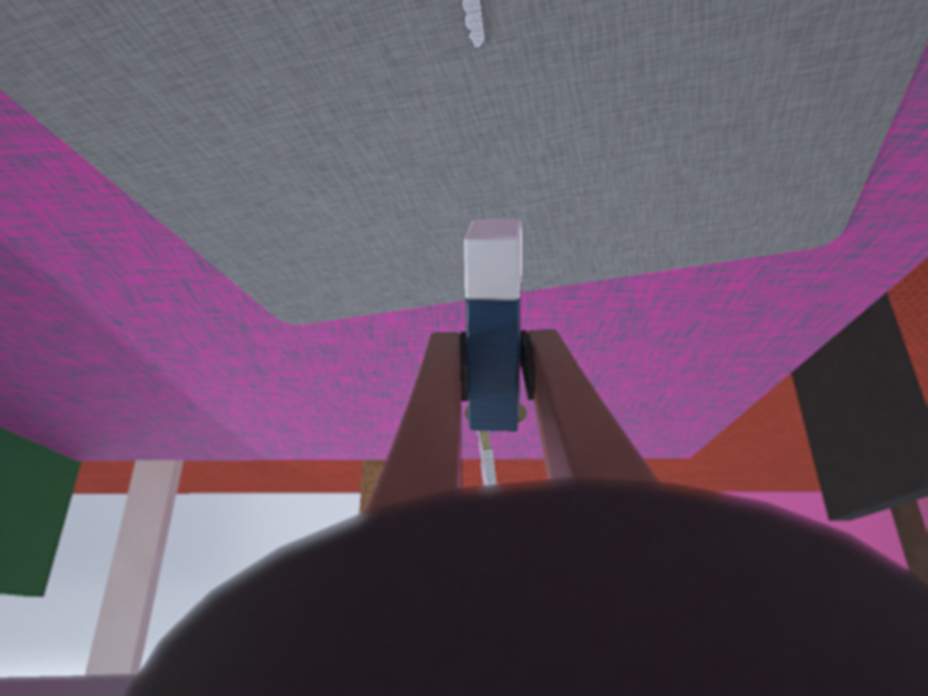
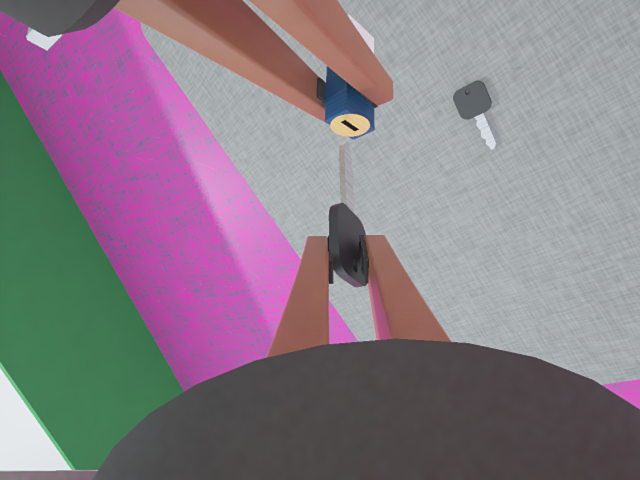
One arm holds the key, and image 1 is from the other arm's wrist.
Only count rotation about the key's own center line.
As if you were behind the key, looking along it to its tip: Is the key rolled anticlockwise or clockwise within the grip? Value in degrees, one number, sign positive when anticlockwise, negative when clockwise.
26

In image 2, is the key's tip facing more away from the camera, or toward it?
away

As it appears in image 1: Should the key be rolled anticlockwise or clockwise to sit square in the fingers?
anticlockwise

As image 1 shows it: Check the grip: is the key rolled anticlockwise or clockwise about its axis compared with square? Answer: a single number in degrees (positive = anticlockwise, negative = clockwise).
-26

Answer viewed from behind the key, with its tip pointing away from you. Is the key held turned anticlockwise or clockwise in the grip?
anticlockwise
